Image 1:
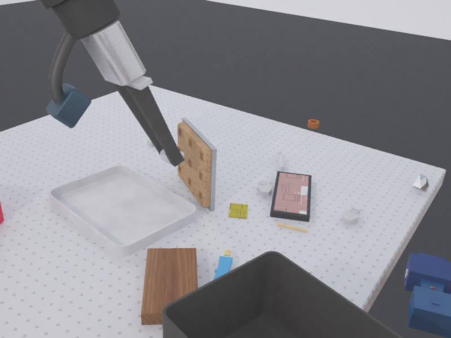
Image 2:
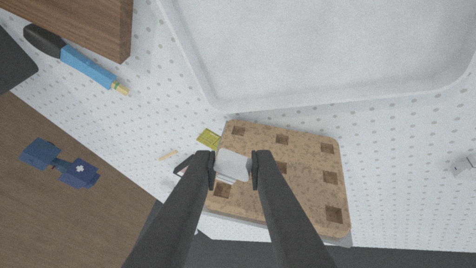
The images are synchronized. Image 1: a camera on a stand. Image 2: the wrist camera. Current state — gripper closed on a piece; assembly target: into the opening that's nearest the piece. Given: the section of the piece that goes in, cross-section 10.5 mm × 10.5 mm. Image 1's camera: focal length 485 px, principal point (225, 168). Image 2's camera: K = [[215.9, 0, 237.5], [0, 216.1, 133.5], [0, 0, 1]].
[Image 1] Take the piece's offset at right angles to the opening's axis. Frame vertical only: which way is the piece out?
Toward the top
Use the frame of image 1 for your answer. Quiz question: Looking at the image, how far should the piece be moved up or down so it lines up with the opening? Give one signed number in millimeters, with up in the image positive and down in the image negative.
-2 mm
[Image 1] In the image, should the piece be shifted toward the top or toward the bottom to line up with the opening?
Toward the bottom
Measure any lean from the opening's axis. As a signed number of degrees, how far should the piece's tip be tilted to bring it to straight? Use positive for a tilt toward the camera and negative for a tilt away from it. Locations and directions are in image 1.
-7°
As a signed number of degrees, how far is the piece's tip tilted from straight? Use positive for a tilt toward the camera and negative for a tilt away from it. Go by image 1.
+7°
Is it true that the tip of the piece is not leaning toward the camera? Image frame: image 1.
No
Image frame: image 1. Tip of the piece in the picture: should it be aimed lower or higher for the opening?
higher
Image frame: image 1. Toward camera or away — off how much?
2 mm away from the camera.
